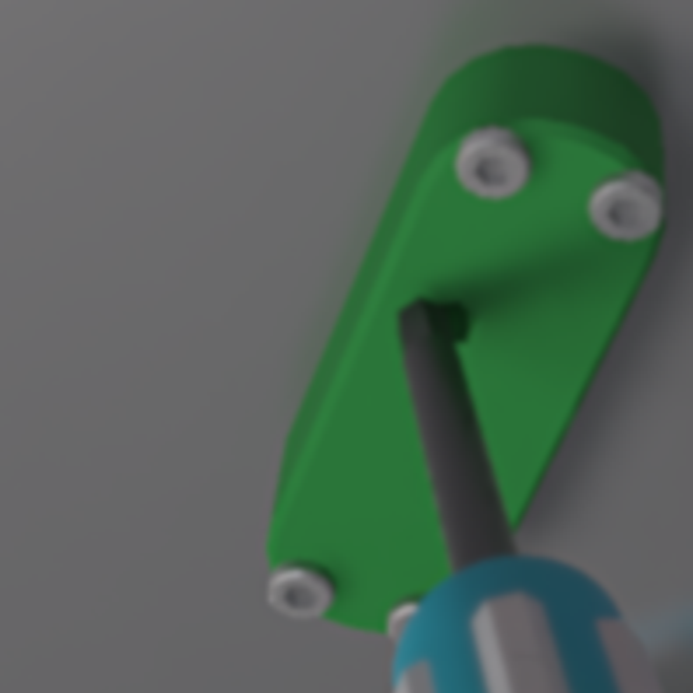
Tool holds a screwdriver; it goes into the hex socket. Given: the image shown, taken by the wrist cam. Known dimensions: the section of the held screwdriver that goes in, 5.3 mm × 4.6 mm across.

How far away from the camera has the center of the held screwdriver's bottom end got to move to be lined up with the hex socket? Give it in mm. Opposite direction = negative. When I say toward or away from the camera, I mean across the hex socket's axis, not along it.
+2.0
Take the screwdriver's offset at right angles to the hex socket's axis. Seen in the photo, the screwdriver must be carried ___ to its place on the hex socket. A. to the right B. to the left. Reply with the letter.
A
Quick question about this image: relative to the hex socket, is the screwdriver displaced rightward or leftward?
It's displaced leftward.
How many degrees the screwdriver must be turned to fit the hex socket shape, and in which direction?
21° clockwise
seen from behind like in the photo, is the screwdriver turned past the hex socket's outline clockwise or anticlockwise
anticlockwise
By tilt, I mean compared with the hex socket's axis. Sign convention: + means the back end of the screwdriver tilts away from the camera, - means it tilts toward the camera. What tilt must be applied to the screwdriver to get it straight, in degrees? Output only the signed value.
+19
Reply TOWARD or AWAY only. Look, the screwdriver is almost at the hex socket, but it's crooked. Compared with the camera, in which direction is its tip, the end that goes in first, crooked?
AWAY
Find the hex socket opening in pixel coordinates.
(447,325)
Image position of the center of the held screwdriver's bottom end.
(420,320)
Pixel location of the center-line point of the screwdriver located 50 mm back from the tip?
(486,565)
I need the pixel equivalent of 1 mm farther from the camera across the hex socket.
7.9
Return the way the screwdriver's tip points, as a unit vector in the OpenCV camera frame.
[-0.18, -0.20, 0.96]
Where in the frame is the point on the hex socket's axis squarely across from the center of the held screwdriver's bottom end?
(445,339)
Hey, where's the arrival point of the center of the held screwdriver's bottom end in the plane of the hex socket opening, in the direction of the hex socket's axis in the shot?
(422,307)
